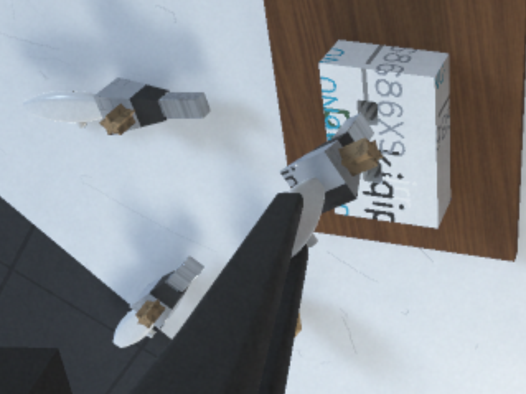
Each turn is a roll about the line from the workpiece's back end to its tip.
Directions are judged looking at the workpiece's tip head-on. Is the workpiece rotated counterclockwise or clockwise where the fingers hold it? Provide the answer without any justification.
clockwise
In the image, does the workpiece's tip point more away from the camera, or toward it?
away
